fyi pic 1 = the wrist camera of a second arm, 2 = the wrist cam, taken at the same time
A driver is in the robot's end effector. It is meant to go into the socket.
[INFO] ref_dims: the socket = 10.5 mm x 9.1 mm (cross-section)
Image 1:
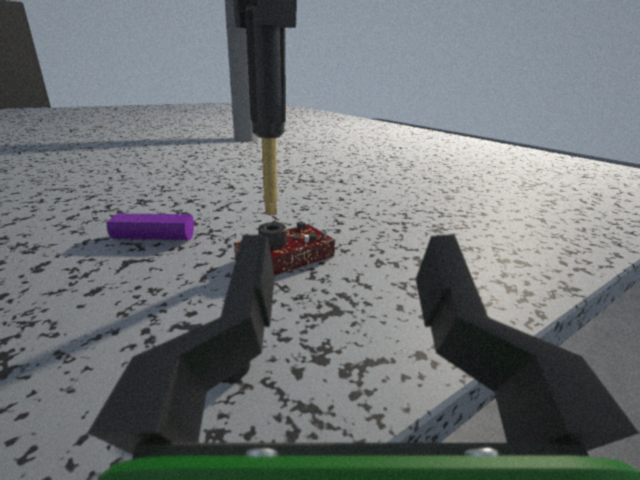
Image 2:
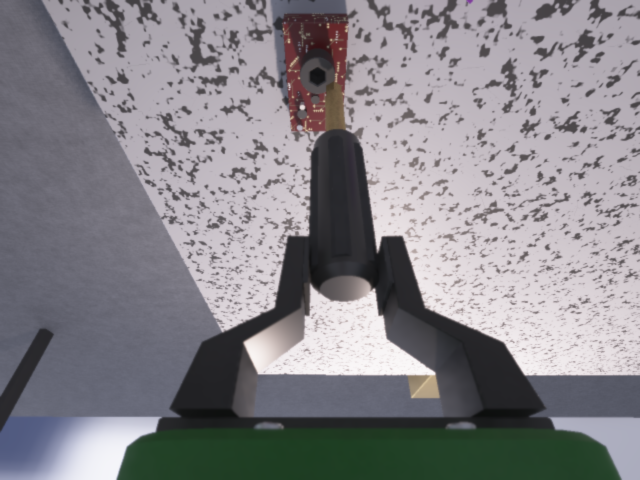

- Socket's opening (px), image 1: (272, 227)
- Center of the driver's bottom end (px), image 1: (271, 213)
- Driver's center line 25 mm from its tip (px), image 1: (270, 180)
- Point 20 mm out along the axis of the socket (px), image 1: (271, 200)
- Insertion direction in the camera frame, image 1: [-0.03, 0.90, 0.43]
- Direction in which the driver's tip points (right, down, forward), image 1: [-0.03, 0.90, 0.43]
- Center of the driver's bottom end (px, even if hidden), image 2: (333, 89)
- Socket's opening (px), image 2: (317, 76)
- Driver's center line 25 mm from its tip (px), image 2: (334, 112)
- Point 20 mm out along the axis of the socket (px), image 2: (317, 93)
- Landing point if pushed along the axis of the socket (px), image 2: (333, 84)
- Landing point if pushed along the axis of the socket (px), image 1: (271, 221)

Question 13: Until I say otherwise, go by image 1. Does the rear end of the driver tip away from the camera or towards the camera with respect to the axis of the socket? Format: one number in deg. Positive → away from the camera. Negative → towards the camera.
0

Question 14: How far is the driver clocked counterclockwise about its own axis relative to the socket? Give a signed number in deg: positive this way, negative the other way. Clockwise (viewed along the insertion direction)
0

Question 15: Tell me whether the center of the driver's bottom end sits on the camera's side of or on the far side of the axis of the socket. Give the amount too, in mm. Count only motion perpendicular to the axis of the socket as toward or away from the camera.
10 mm to the far side

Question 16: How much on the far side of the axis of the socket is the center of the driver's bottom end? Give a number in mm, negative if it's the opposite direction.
+10

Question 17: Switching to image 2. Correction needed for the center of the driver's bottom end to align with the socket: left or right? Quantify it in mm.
9 mm left

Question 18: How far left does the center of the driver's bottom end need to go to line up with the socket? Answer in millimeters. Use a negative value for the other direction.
+9

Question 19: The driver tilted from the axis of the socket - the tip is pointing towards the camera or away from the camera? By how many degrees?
0 degrees
